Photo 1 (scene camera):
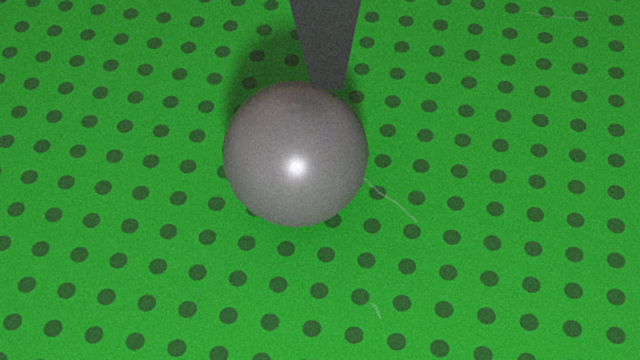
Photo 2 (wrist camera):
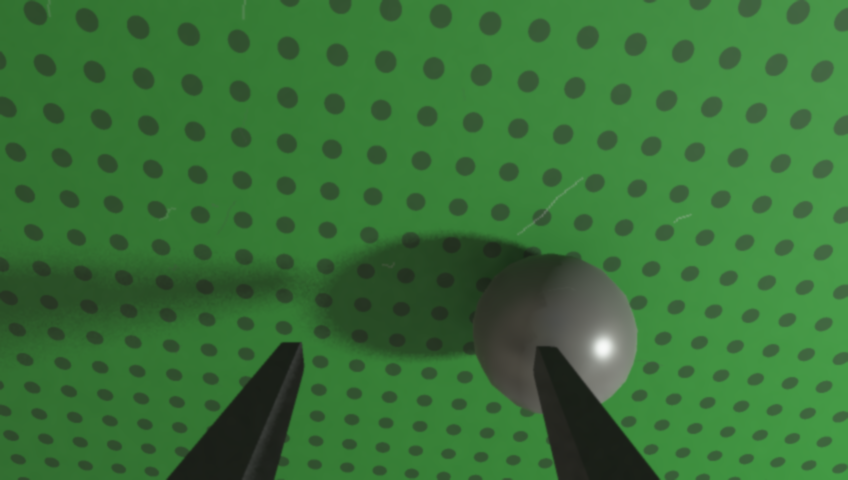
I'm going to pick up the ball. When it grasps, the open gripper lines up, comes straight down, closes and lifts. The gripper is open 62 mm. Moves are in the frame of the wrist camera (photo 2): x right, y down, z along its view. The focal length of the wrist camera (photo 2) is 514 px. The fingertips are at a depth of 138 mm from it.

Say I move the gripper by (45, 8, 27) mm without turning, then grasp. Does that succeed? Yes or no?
Yes

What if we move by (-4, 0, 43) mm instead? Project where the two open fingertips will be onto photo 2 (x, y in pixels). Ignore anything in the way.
(322, 326) and (498, 329)

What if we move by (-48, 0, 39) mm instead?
(189, 328) and (370, 331)

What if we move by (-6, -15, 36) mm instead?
(310, 285) and (494, 288)

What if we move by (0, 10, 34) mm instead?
(327, 362) and (512, 365)

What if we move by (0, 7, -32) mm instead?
(266, 421) and (568, 425)

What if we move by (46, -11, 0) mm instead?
(475, 314) and (706, 318)
